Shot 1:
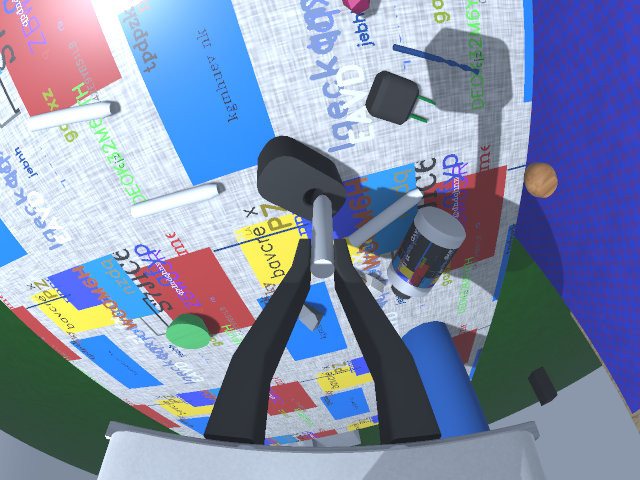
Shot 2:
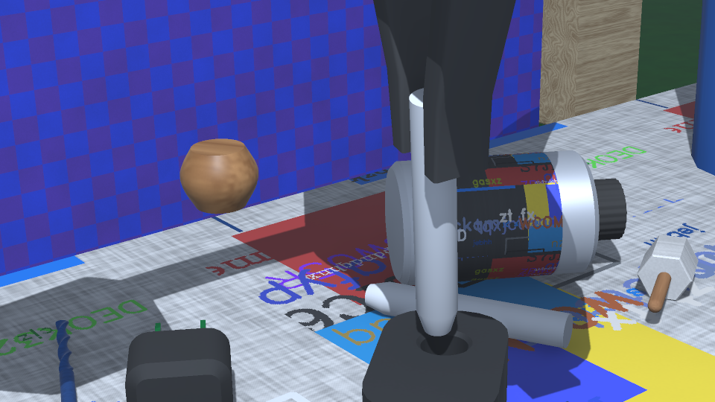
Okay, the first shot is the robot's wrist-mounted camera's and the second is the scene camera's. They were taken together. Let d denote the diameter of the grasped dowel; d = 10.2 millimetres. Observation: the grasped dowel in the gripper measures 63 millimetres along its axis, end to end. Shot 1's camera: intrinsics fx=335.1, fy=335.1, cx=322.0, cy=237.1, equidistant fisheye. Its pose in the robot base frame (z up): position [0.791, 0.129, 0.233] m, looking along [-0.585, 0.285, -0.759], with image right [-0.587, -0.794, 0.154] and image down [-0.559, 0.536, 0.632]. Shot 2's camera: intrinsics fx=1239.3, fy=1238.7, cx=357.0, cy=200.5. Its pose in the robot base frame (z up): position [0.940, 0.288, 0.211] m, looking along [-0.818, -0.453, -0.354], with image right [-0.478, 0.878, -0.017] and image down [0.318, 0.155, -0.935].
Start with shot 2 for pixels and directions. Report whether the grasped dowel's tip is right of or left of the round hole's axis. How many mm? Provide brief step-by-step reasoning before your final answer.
Tip at (437, 327), round hole at (444, 342)
Gap along the axis ≈ 1.8 mm
Pushed straight in, it lands at (437, 334)
Its miss has a component of 6.9 px left
Scale that way ≈ 4.09 px/mm
Offset = 6.9 / 4.09 = 1.7 mm
So: Left, 1.7 mm

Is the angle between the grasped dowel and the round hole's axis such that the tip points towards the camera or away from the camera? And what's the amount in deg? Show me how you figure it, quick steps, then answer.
If it were straight, the grasped dowel would be seen about 63° from end-on
It's seen about 53° from end-on
Its back end leans 63 - 53 = 10° towards the camera, so its tip points away from the camera
So: Away, 10 deg

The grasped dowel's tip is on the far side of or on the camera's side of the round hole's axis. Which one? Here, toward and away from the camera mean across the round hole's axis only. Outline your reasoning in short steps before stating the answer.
Shot 2: tip at (437, 327), round hole at (444, 342)
Shot 1: tip at (322, 199), round hole at (314, 198)
Let g be the gap along the axis, d the offset away from shot 2's camera, and s the offset to the right in shot 2
s ≈ -1.7 mm
In shot 2 it looks 3.5 mm out along the axis: 0.89 g + 0.46 d = 3.5
In shot 1 it looks 4.2 mm across the axis (right is positive): 0.77 d - 0.64 s = 4.2
Solving: g = 1.8 mm, d = 4.0 mm
So: Far side

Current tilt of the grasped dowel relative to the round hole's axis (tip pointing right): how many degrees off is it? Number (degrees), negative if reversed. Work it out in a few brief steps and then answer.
Tip at (437, 327)
30 mm back along its center line: (435, 225)
If it were straight, that would be at (438, 214)
The difference has a component of 2.8 px left
At about 4.25 px/mm, that's 2.8 / 4.25 = 0.7 mm
Its back end leans asin(0.7 / 30) = 1° that way, so its tip points right
So: 1
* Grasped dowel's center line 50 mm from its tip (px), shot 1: (322, 250)
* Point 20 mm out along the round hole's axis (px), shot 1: (319, 218)
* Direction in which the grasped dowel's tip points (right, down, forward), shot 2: [0.05, 0.85, 0.52]
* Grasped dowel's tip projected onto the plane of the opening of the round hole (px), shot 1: (322, 198)

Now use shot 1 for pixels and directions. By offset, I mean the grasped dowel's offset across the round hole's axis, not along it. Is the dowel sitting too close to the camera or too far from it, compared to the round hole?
Too far

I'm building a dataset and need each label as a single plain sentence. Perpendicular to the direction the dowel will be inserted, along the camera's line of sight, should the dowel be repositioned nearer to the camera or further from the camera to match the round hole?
It should be repositioned nearer to the camera.
